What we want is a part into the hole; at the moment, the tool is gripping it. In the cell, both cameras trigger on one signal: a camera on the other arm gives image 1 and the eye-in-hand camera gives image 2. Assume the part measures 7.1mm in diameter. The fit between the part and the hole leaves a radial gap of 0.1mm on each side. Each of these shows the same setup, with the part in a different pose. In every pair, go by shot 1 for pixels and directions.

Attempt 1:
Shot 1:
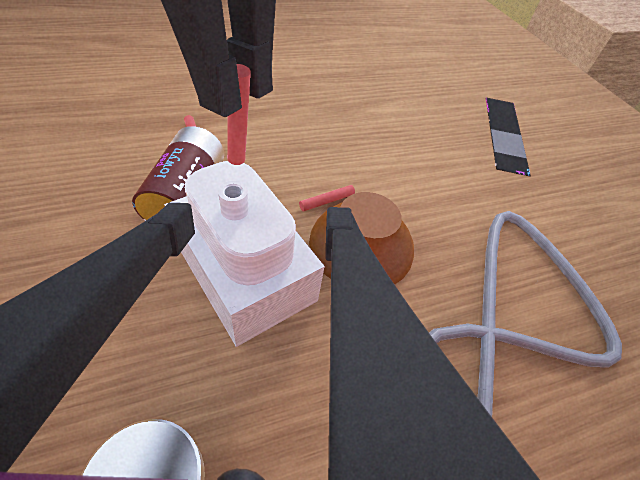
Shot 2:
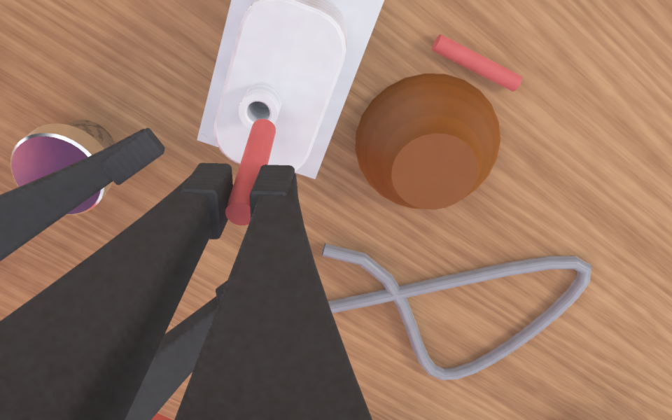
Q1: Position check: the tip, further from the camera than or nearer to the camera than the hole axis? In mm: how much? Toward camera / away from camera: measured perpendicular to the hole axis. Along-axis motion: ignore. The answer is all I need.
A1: Further, 3.2 mm
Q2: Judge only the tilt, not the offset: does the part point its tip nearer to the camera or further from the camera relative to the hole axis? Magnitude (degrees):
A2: Further, 6°
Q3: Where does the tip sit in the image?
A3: (236, 158)
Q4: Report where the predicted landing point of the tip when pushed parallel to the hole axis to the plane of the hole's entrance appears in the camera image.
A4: (238, 185)
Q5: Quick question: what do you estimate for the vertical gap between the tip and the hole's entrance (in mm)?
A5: 14.5 mm

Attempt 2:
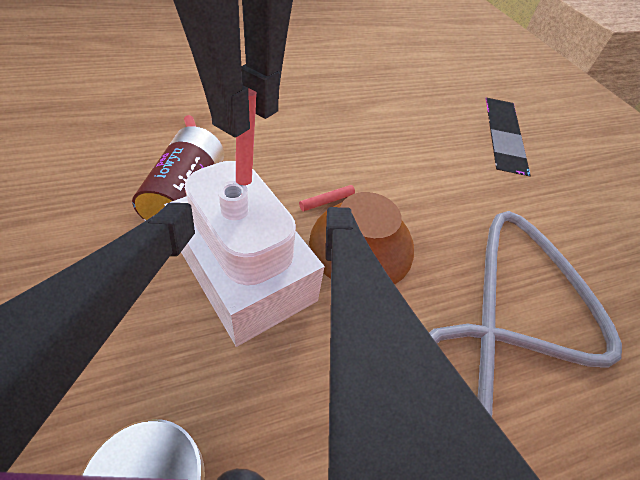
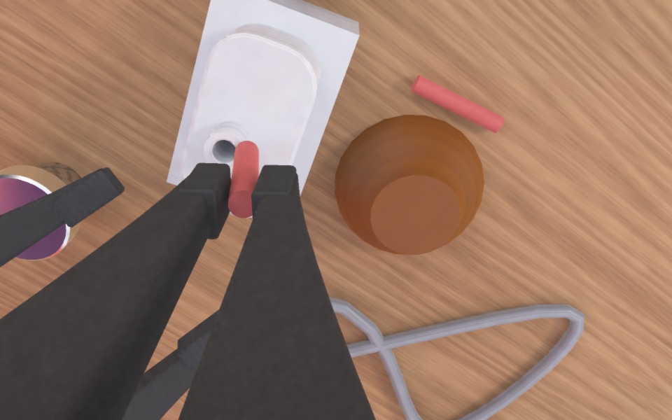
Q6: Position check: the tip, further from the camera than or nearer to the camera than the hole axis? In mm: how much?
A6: Further, 5.2 mm
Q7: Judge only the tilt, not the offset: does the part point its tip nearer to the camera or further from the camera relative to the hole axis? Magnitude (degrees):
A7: Nearer, 7°
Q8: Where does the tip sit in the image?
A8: (243, 180)
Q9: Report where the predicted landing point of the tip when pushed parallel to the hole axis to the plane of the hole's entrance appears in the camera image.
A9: (243, 181)
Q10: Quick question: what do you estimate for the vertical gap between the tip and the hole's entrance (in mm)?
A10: 0.7 mm

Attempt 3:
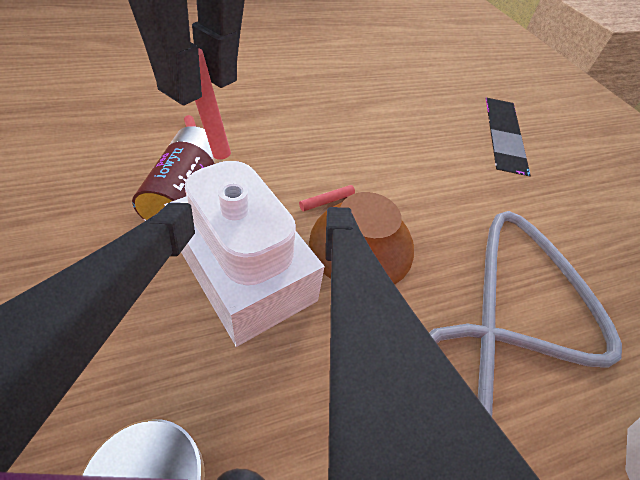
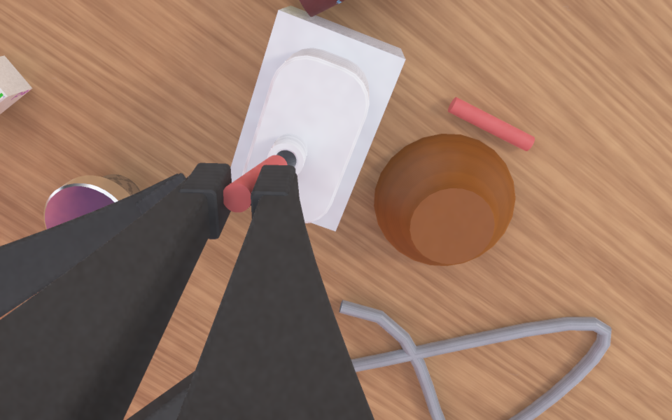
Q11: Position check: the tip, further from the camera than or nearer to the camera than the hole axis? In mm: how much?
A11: Further, 2.9 mm
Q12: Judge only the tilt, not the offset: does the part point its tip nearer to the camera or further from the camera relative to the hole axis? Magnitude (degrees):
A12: Nearer, 3°
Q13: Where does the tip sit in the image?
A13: (221, 153)
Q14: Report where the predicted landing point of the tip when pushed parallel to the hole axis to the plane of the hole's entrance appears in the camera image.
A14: (225, 186)
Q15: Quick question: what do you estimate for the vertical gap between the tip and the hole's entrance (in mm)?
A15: 17.6 mm

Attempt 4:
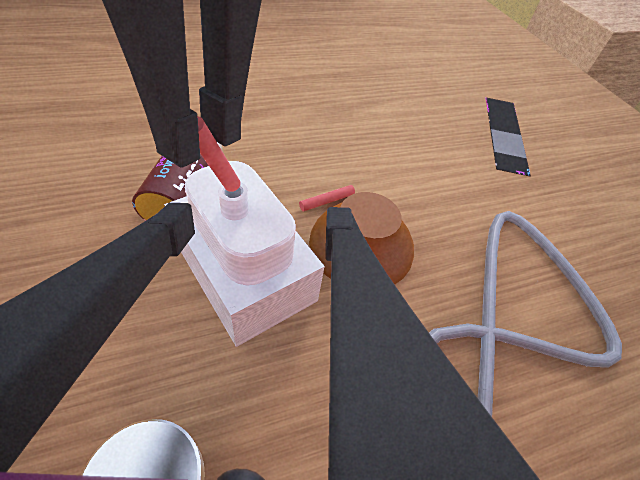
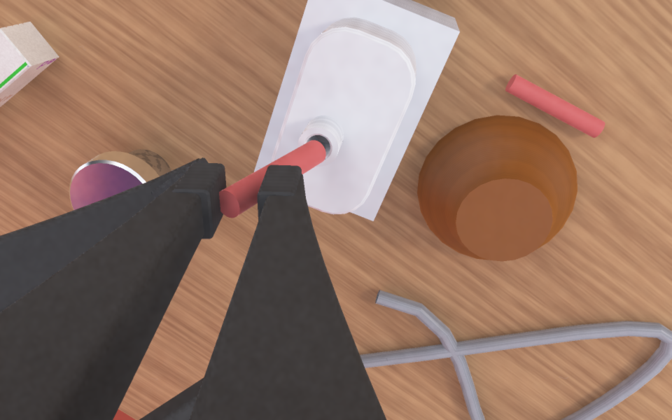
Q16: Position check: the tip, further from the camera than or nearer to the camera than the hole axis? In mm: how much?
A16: 0.0 mm
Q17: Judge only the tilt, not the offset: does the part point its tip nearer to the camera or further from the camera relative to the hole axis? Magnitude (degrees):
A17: Further, 16°
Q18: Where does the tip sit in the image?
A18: (232, 184)
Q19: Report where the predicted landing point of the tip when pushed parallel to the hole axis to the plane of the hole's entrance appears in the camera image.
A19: (232, 190)
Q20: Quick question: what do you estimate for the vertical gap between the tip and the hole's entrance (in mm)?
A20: 3.8 mm

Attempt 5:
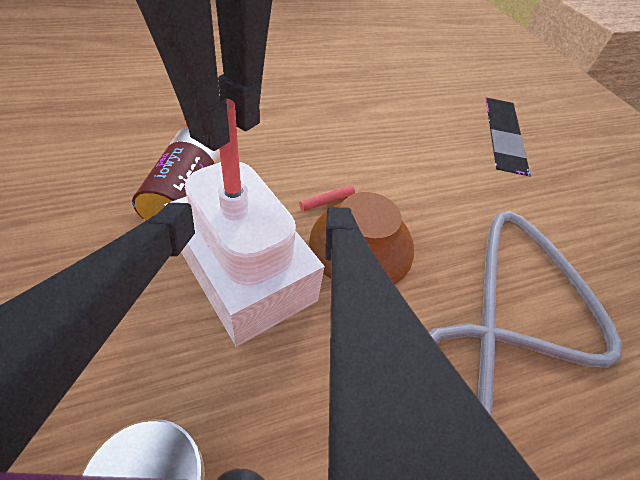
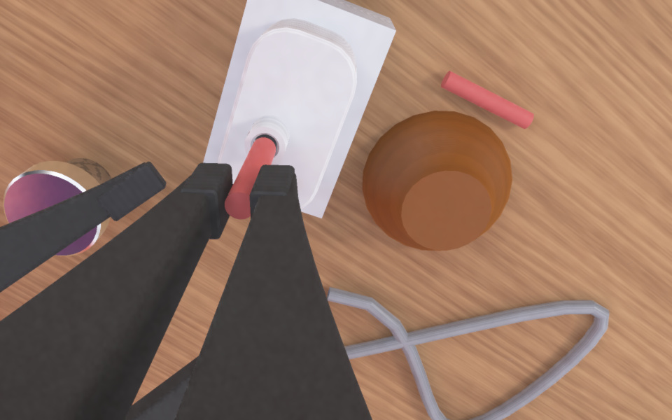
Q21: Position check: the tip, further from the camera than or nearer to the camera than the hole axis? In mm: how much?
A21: 0.0 mm
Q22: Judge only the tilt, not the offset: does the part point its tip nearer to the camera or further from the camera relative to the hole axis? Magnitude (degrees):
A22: 0°
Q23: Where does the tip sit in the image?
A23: (232, 187)
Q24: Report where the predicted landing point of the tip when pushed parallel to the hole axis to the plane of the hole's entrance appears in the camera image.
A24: (233, 190)
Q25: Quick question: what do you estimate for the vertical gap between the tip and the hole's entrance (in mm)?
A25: 1.9 mm

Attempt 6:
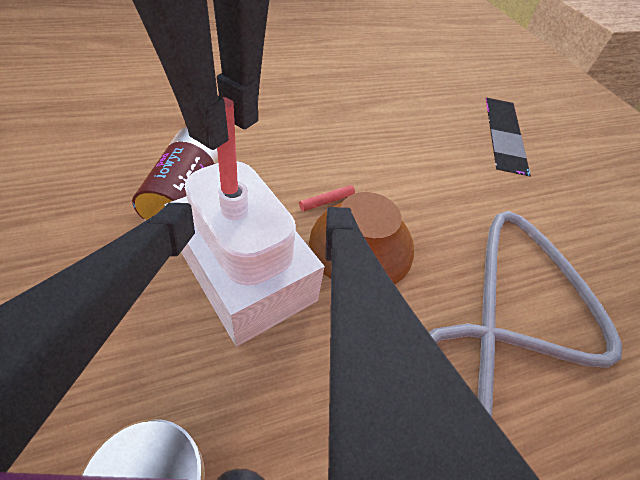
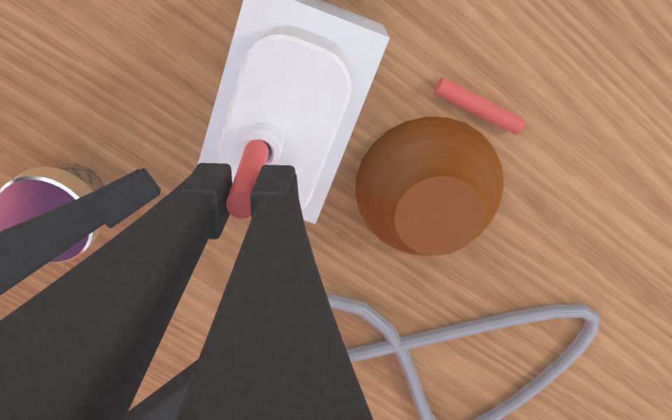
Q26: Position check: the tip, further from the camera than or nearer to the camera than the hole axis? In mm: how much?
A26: Further, 0.3 mm
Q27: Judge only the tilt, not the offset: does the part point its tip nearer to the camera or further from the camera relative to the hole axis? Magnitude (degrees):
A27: Nearer, 3°
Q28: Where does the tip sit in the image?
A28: (229, 188)
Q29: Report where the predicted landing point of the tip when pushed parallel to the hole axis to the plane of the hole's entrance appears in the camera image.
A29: (229, 190)
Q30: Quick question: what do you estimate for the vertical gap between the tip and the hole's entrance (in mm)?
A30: 1.2 mm
